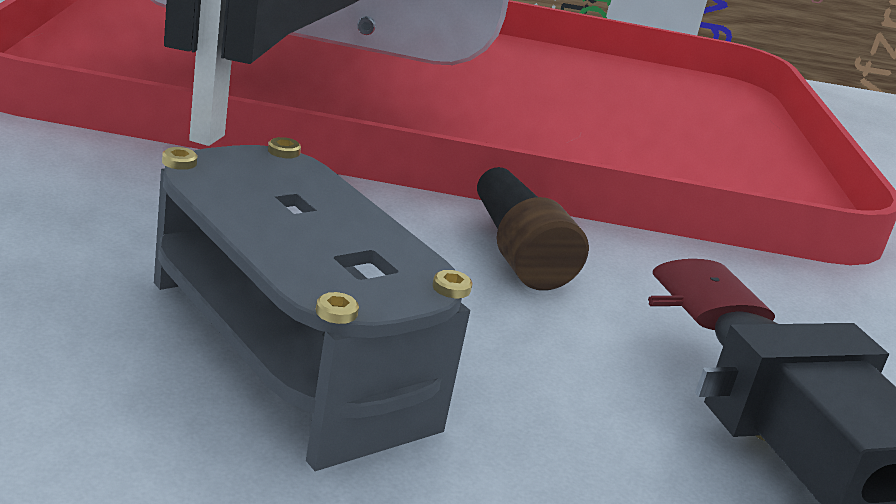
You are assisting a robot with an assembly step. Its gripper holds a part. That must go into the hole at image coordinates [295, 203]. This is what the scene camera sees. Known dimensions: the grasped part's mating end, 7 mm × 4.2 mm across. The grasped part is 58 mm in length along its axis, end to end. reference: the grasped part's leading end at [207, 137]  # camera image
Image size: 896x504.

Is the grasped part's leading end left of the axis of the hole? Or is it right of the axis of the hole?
Left
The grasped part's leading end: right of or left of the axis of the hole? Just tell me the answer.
Left
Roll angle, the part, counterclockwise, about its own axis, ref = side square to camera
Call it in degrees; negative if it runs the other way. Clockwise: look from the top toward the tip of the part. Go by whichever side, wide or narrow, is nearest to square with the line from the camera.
-25
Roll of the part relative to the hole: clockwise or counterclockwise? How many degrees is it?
53 degrees clockwise
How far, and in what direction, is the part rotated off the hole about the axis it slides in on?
53 degrees clockwise
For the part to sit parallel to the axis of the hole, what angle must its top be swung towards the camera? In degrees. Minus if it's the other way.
0
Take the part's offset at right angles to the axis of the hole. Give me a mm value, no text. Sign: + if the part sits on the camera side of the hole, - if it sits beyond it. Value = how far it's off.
-25.7
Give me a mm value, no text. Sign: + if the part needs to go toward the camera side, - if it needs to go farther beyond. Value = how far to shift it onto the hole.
25.7
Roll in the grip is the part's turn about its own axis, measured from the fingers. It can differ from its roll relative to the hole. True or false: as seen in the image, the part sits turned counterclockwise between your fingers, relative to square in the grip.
False
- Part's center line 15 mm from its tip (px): [213, 66]
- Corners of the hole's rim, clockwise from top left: [274, 196], [296, 193], [316, 210], [294, 213]
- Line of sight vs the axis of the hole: 65 degrees
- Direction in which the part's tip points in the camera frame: [-0.18, 0.88, 0.45]
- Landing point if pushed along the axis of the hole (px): [207, 138]
